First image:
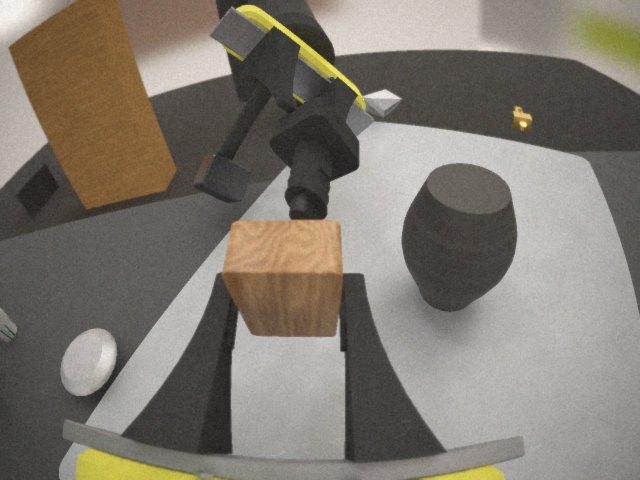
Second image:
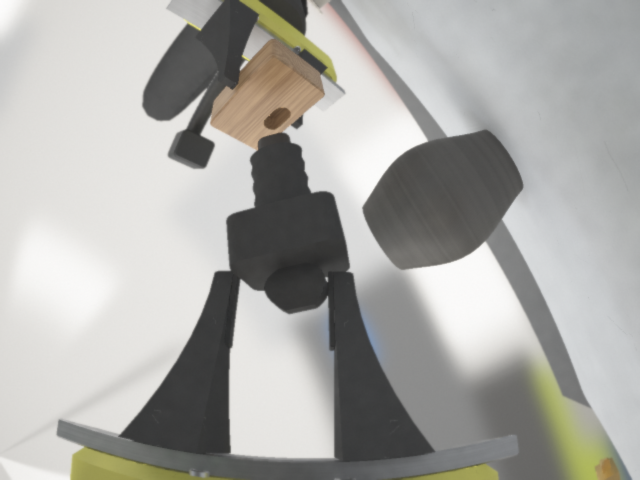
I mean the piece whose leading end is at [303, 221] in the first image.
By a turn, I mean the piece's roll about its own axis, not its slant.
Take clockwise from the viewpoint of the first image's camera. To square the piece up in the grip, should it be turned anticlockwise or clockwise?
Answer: Anticlockwise
